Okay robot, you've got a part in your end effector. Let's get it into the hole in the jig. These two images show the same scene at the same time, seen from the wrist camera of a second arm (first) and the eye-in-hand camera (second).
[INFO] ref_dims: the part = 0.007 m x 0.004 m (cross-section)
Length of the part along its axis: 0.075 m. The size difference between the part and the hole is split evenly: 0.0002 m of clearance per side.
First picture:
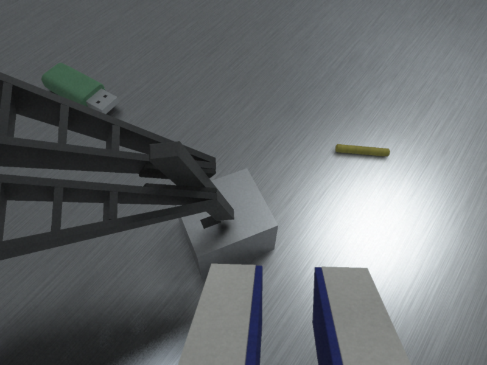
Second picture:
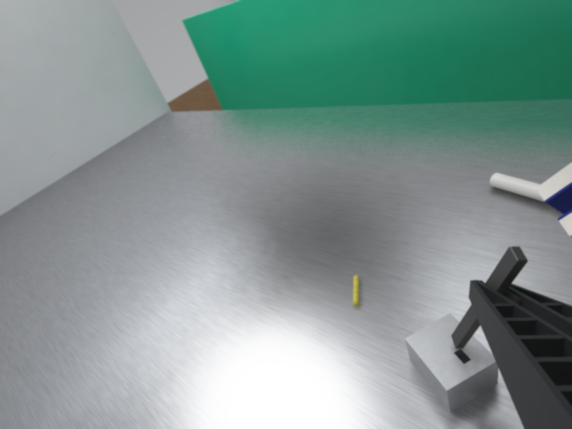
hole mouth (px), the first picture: (210, 221)
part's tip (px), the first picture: (225, 215)
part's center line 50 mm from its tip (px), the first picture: (192, 180)
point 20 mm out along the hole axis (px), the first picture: (207, 194)
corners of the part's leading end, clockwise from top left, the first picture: (216, 211), (233, 209), (234, 219), (216, 221)
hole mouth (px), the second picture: (462, 356)
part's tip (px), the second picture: (456, 342)
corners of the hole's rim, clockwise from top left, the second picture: (453, 352), (460, 348), (471, 359), (464, 364)
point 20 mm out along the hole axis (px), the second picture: (460, 333)
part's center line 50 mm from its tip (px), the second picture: (493, 289)
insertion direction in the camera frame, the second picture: [0.32, 0.77, 0.56]
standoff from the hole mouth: 3.6 mm
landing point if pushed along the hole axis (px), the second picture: (457, 346)
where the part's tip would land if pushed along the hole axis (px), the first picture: (225, 219)
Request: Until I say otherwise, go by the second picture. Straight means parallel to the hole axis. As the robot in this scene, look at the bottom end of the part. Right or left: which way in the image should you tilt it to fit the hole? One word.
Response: right
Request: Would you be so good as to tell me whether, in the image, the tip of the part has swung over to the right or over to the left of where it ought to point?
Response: It has swung 19° over to the left.
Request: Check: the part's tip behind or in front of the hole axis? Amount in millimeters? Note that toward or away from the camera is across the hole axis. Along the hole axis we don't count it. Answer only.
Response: behind, 5.7 mm
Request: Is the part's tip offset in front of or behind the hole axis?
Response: behind
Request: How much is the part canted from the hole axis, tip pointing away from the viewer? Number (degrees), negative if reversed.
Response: 5
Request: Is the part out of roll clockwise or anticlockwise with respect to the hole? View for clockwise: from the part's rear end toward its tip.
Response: clockwise
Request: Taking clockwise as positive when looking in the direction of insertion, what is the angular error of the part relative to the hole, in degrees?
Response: 22°
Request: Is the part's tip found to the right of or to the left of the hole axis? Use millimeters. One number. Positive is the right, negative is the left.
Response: -1.9
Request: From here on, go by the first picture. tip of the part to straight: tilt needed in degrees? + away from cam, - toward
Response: -17°
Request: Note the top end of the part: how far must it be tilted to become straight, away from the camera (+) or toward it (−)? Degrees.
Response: 17°
